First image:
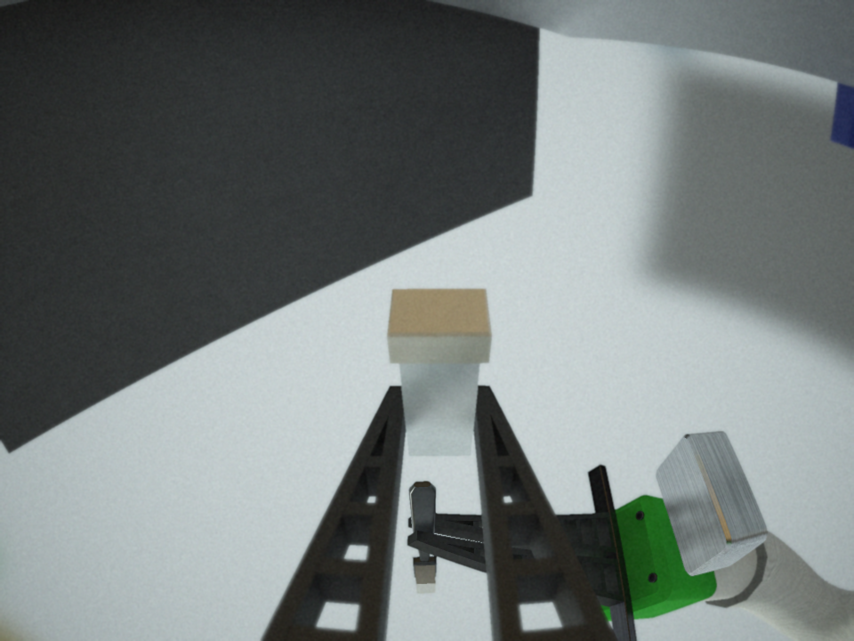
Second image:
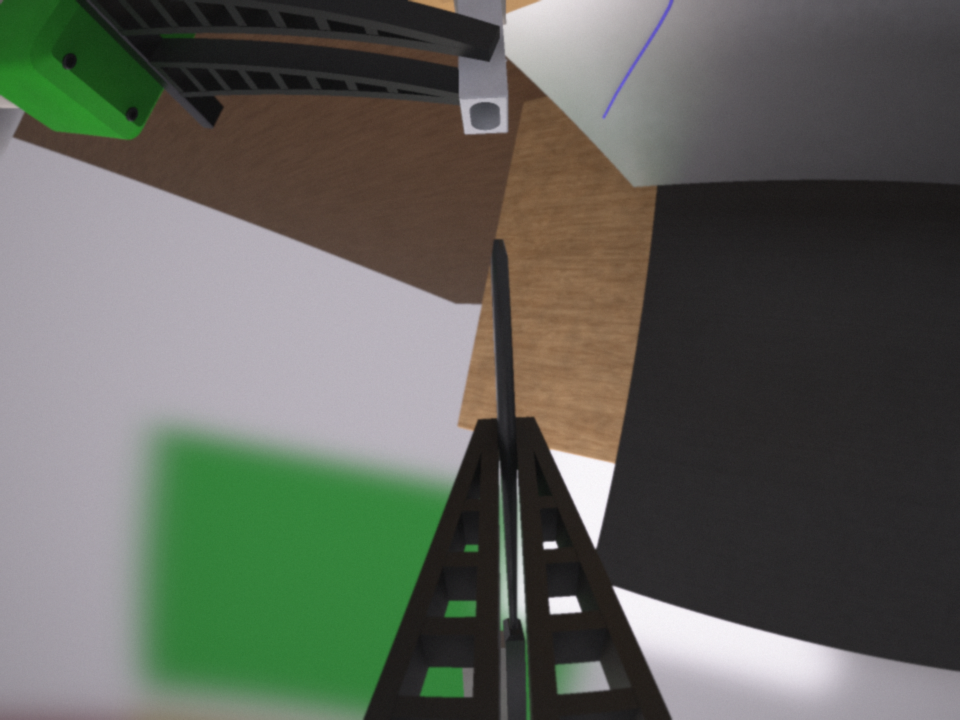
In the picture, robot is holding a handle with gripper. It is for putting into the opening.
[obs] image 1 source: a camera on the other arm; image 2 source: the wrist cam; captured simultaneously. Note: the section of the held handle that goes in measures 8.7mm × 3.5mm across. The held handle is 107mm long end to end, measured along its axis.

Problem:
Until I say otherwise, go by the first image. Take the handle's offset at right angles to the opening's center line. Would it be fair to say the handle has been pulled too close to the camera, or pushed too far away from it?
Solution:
pushed
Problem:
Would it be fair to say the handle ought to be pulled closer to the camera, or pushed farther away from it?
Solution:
pulled
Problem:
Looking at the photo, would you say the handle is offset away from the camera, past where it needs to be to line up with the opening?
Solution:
Yes
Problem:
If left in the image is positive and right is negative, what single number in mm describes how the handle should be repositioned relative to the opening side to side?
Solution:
-5.2 mm
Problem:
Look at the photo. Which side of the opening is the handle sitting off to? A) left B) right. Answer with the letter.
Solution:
A
